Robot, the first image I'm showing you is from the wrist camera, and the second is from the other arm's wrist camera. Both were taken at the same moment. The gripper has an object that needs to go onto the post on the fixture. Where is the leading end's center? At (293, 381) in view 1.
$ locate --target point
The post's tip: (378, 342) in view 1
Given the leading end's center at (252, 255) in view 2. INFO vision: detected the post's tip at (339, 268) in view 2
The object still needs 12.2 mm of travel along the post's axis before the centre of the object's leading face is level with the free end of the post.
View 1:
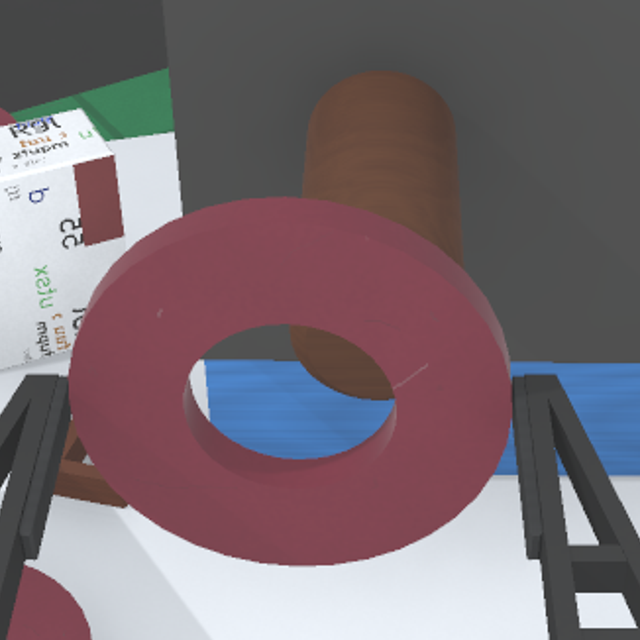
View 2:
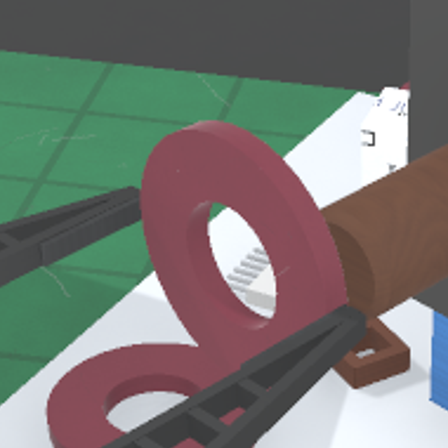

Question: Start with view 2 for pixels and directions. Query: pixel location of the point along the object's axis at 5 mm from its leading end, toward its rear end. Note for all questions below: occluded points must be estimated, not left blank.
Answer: (231, 266)
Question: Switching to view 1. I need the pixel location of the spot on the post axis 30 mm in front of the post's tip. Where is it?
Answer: (376, 516)
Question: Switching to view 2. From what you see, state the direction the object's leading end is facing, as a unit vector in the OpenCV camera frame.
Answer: [0.67, -0.47, 0.57]
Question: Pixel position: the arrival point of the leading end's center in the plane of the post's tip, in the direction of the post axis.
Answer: (301, 230)
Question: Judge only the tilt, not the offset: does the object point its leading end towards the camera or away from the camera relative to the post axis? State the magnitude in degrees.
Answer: 0.6° towards
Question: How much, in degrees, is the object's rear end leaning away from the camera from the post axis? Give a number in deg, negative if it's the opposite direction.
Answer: 0.6
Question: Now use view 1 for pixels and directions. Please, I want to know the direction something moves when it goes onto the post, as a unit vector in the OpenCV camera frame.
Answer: [0.01, -0.63, 0.78]
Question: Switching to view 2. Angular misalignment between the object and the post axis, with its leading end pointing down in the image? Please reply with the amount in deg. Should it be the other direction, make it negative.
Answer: 1.4
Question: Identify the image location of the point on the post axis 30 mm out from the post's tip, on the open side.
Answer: (215, 336)
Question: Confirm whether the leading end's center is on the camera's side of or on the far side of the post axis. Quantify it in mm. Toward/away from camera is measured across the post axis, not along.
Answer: 4.6 mm to the far side
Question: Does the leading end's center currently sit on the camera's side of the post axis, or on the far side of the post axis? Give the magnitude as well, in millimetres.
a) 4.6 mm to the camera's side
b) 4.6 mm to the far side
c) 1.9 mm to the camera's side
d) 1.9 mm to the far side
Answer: b
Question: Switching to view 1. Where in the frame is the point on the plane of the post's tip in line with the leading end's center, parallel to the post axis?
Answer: (299, 316)
